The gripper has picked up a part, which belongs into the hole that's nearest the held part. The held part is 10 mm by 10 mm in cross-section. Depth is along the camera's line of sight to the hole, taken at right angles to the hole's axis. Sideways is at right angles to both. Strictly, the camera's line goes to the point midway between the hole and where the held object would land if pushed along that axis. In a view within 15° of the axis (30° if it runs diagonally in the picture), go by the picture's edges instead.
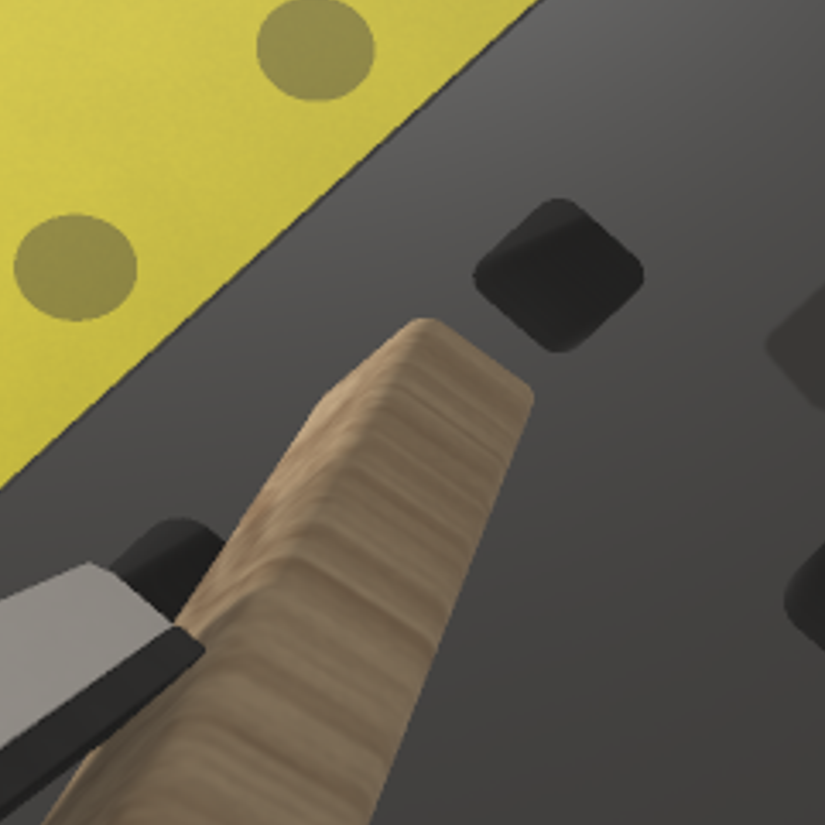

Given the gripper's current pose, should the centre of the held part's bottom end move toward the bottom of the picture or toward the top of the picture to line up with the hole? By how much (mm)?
4 mm up

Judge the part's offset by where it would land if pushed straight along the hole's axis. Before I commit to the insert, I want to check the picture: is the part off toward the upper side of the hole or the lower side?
It's off toward the lower side in the picture.

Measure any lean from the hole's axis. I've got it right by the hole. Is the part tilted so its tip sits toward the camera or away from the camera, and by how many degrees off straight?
Tip away from the camera, 5°

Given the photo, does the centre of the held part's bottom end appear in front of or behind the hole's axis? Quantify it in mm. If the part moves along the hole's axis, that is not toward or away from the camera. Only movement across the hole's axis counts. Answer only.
3 mm in front

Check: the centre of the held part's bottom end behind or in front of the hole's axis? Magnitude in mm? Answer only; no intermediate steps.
3 mm in front

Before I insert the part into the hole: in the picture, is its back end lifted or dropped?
Dropped

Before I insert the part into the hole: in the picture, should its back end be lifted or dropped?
Lifted

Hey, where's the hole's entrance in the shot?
(559, 276)

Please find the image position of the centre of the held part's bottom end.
(428, 404)

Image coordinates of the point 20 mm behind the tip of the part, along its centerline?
(353, 547)

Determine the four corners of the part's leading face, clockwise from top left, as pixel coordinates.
(306, 411), (424, 309), (544, 397), (431, 497)

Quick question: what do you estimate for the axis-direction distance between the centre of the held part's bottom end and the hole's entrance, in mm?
38

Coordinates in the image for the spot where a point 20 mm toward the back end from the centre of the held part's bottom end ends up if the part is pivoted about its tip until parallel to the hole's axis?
(270, 498)

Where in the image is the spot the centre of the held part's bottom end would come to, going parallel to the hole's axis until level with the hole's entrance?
(617, 290)
